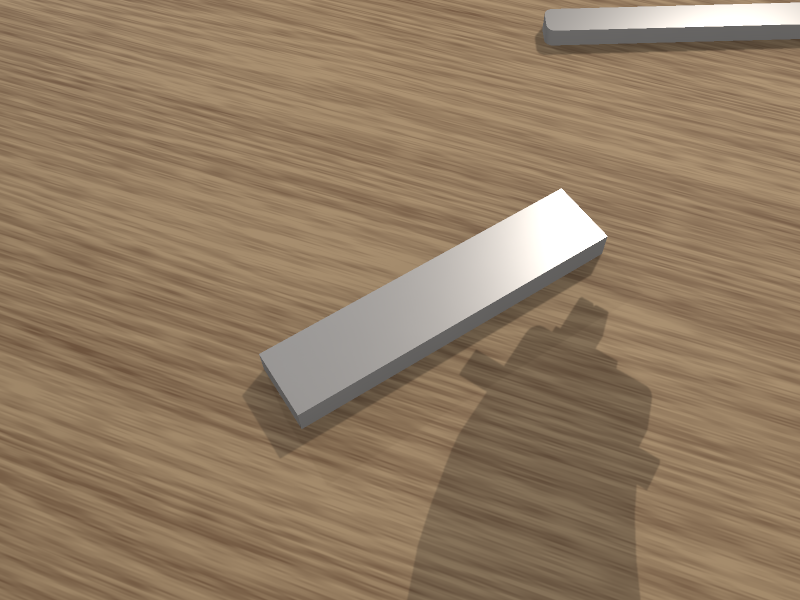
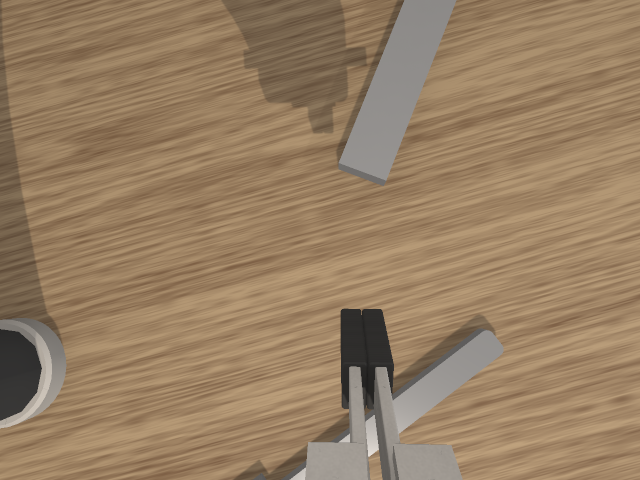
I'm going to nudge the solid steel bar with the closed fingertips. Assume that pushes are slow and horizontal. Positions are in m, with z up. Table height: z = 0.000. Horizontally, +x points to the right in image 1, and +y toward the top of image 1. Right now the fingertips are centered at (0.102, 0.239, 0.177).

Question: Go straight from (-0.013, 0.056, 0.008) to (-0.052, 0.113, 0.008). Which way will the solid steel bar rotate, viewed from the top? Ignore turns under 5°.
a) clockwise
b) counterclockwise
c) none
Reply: b
